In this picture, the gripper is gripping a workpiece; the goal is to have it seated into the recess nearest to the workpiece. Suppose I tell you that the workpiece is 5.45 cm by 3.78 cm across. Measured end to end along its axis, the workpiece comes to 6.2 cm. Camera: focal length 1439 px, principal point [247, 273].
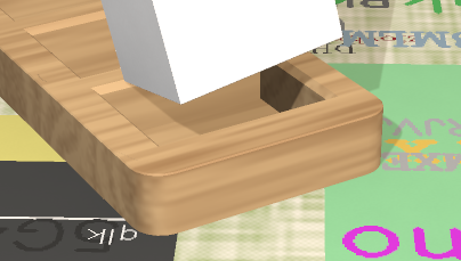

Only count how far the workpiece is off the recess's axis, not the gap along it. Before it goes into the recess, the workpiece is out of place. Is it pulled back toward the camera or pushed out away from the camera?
Pushed out
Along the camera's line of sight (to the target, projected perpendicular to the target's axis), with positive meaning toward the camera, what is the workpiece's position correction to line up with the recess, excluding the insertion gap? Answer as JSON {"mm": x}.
{"mm": 4.7}
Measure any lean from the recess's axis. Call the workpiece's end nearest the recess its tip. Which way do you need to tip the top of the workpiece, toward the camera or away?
toward
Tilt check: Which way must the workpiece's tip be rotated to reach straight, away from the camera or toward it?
The tip must be rotated 7° away from the camera.
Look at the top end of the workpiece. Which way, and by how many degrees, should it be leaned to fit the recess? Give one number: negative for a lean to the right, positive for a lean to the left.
-13°
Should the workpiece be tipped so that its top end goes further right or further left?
right
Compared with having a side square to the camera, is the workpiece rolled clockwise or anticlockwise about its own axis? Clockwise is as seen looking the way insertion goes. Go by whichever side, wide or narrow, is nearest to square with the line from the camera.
anticlockwise
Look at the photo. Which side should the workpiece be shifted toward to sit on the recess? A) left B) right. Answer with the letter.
A
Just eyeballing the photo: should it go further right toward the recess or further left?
It should go further left.
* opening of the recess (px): [213, 92]
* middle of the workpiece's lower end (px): [232, 59]
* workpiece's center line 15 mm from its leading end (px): [219, 11]
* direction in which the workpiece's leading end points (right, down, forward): [0.23, 0.87, 0.43]
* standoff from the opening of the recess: 8.1 mm
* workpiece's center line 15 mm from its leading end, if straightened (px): [231, 12]
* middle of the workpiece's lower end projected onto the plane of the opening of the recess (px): [232, 84]
